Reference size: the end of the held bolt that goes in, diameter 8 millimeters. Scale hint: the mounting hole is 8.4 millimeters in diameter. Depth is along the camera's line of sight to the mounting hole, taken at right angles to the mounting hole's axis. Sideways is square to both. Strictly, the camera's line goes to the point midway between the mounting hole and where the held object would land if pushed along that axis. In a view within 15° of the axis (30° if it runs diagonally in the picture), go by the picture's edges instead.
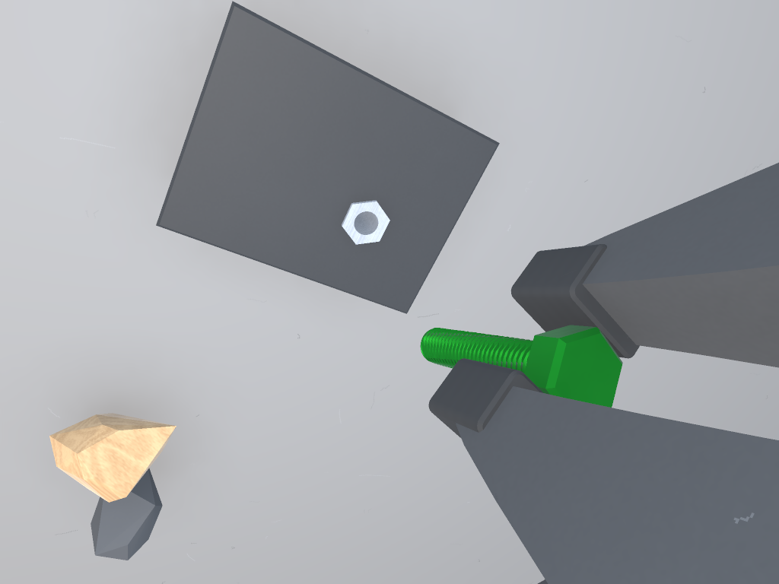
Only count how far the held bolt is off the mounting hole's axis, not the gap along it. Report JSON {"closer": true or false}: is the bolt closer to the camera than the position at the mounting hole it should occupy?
{"closer": false}
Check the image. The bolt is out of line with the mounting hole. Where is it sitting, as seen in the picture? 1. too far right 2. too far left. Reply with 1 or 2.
1
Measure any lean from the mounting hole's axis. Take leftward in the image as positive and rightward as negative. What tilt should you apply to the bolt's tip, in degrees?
-22°
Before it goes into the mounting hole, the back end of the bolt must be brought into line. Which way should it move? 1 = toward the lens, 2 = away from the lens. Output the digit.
2
